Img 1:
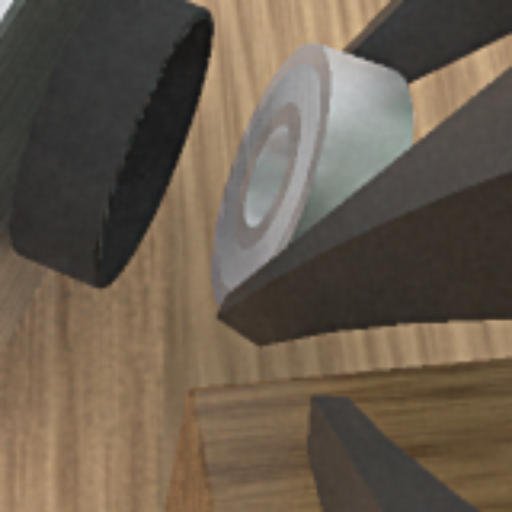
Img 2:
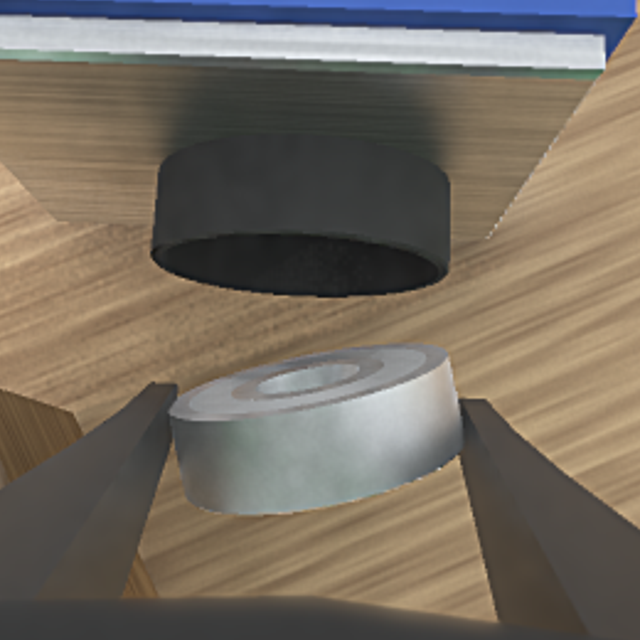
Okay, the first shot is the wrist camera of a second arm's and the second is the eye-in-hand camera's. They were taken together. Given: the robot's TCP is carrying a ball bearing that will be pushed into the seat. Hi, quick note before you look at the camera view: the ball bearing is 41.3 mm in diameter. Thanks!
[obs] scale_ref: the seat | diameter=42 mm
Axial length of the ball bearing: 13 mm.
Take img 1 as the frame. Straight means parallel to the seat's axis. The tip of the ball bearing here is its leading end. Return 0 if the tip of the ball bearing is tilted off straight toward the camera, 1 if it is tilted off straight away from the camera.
0
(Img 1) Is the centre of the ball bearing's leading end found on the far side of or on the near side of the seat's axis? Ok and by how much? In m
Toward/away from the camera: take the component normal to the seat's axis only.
0.0001 m to the far side
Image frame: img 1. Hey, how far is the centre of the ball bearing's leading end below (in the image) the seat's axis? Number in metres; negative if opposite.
-0.0023
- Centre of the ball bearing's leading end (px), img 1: (266, 176)
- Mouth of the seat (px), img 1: (157, 150)
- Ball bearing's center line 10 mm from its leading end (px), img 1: (329, 197)
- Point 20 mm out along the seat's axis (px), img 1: (284, 199)
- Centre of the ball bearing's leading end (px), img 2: (307, 378)
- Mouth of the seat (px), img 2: (299, 269)
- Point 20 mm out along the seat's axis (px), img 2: (292, 403)
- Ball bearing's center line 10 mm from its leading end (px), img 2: (320, 445)
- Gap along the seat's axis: 0.0164 m
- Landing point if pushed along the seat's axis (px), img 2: (312, 268)
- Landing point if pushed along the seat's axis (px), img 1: (163, 136)
